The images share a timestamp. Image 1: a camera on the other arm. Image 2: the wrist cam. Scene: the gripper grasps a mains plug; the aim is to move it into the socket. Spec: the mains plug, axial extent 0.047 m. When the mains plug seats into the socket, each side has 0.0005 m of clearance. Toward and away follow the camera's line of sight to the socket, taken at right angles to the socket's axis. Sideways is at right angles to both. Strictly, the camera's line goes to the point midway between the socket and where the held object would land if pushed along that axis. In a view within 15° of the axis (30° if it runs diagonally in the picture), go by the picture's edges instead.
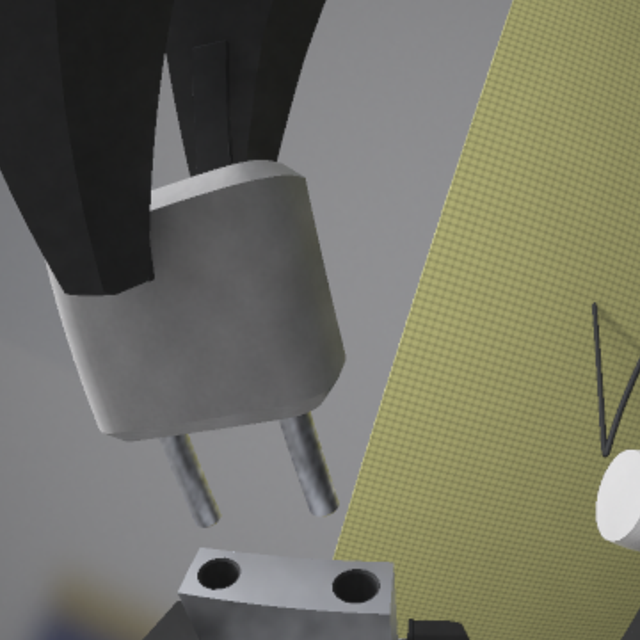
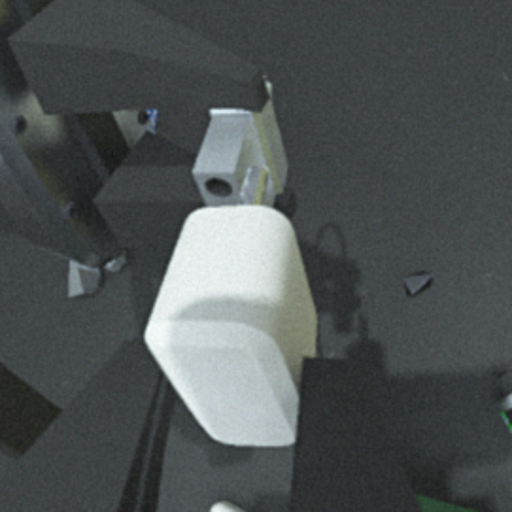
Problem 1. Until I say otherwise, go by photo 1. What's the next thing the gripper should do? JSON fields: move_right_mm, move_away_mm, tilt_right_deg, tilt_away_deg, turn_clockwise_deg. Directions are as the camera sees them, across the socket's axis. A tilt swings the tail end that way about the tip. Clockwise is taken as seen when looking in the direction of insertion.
{"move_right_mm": 0.7, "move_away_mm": -11.5, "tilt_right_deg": 9, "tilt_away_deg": -8, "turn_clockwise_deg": 1}
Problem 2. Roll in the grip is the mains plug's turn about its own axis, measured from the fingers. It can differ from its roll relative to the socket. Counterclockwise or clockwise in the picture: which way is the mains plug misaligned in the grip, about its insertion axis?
counterclockwise
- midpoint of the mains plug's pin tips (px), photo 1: (264, 516)
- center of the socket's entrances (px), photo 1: (284, 580)
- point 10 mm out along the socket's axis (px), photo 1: (271, 525)
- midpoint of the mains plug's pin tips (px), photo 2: (268, 209)
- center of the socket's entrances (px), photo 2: (230, 215)
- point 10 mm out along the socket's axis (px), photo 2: (220, 251)
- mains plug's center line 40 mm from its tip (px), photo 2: (237, 368)
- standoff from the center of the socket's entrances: 2 mm
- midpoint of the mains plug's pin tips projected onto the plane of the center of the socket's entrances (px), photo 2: (269, 201)
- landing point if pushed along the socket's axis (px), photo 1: (267, 527)
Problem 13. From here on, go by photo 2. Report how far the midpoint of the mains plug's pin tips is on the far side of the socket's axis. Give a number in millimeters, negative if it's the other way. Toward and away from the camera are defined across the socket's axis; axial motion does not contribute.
-9
